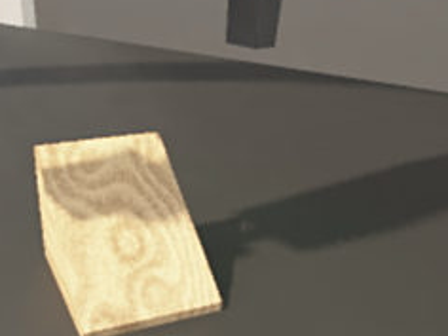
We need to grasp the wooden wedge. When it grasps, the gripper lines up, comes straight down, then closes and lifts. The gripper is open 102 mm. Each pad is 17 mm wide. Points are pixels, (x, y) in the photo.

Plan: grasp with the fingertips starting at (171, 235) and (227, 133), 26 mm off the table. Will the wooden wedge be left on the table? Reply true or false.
true
